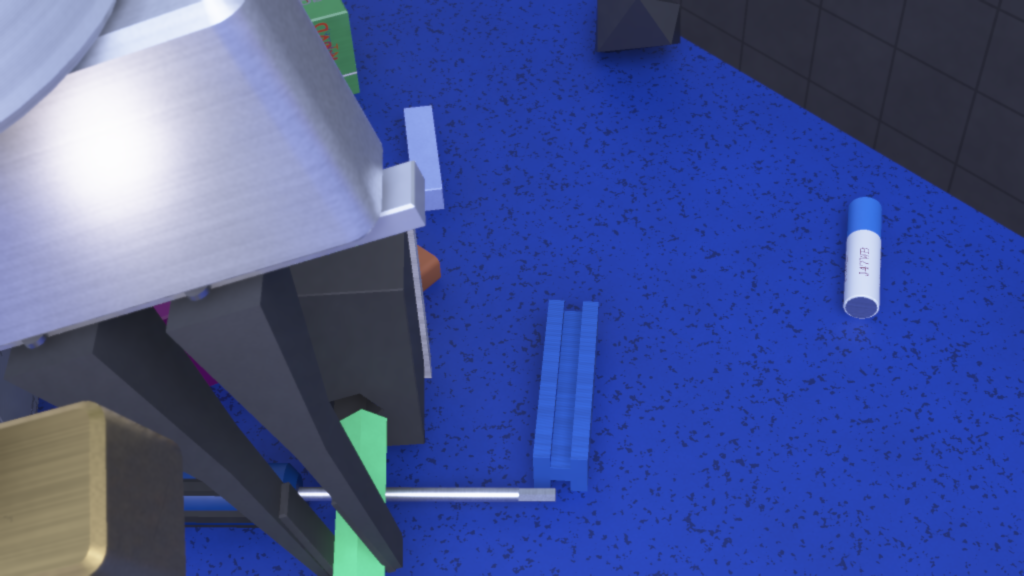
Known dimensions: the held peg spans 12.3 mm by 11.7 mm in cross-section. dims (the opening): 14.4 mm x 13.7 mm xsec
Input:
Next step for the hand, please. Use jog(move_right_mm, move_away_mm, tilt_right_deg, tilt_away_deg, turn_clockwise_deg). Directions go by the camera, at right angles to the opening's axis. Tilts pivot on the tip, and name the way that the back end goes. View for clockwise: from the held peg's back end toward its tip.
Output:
jog(-2.9, 4.4, 0, 0, 18)
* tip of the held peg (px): (364, 424)
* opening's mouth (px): (353, 412)
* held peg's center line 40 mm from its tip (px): (360, 554)
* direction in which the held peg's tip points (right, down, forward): [-0.05, -0.73, 0.68]
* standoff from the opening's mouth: 7.4 mm
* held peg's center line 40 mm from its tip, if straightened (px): (360, 554)
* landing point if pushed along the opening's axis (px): (364, 402)
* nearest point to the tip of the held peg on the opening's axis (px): (353, 434)
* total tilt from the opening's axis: 0°
